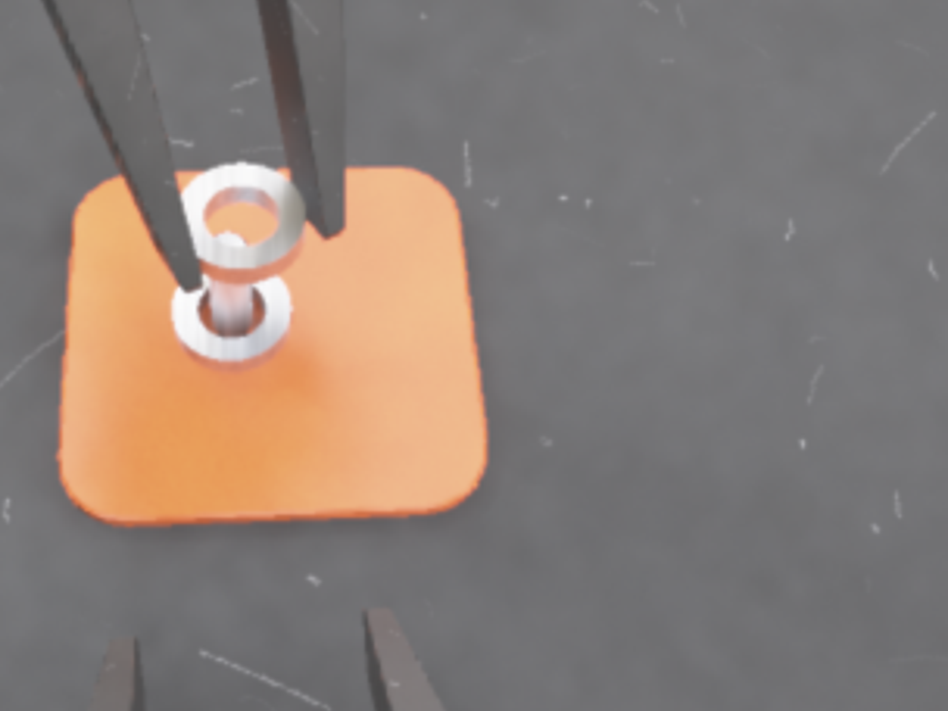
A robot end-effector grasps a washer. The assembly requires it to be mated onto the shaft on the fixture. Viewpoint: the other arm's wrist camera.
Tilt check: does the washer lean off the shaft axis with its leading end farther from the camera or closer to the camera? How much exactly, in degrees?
closer, 1.6 degrees

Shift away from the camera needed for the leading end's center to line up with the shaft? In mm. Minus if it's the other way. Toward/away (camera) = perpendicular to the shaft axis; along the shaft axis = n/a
-1.9

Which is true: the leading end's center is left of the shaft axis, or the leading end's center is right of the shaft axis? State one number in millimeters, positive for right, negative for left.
2.2

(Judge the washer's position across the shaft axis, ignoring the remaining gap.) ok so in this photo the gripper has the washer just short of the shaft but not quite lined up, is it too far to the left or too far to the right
too far to the right
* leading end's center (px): (241, 233)
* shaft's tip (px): (226, 247)
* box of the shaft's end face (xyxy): [209, 232, 244, 262]
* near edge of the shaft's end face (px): (227, 262)
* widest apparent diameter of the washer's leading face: 127 px
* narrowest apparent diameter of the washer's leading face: 102 px
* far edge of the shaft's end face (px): (226, 232)
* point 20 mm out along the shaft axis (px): (219, 157)
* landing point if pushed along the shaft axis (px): (241, 234)
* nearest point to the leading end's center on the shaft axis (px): (226, 245)
